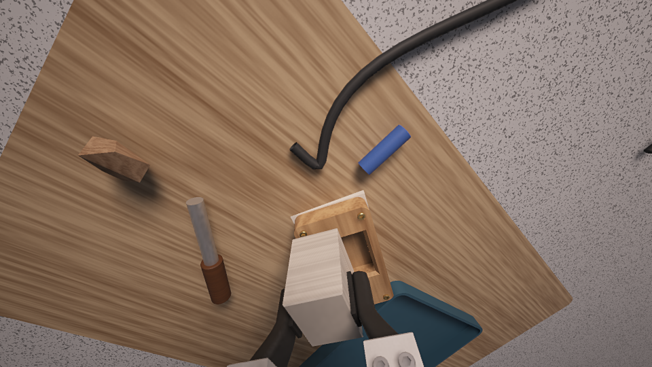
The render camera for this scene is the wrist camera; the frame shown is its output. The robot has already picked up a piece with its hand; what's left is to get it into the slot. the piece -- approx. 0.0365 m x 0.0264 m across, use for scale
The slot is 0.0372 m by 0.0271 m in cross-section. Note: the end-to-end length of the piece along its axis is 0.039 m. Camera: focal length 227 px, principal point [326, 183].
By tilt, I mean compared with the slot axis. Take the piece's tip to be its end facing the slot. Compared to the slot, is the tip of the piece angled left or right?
Right.
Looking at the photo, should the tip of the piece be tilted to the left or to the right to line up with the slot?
To the left.
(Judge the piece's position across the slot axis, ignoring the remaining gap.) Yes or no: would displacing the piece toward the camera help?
No
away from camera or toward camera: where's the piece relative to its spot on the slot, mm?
toward camera, 12.4 mm
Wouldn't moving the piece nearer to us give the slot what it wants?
No
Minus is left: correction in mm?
14.9 mm
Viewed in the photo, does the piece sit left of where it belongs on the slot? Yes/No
Yes
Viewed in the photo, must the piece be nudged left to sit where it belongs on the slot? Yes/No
No
